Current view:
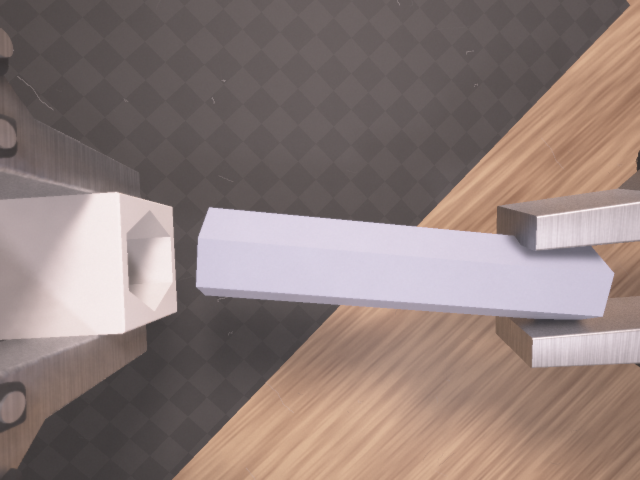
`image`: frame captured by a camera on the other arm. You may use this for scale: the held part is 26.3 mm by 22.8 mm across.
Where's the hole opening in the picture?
[152, 260]

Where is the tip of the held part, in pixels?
[207, 252]

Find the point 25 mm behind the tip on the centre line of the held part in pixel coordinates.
[293, 259]

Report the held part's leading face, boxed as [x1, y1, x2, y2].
[196, 209, 215, 294]

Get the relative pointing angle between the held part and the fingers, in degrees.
12.0

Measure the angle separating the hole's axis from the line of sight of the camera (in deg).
63.3

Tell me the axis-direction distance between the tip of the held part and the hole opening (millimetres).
13.4

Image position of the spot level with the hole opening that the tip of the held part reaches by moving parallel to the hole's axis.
[161, 255]

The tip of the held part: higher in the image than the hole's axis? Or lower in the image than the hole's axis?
higher

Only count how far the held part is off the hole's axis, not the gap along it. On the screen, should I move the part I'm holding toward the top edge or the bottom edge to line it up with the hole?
bottom

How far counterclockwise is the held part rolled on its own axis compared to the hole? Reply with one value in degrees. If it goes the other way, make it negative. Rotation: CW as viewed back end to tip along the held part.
13.1

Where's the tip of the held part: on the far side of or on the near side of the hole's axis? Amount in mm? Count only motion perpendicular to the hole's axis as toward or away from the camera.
5.8 mm to the far side

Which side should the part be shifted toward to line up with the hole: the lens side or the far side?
the lens side

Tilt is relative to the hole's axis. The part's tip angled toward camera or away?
toward

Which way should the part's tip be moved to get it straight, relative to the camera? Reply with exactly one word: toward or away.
away

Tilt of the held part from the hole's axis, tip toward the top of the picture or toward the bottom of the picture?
up

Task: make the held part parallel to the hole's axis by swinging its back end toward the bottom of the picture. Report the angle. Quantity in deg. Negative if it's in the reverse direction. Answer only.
-8.2
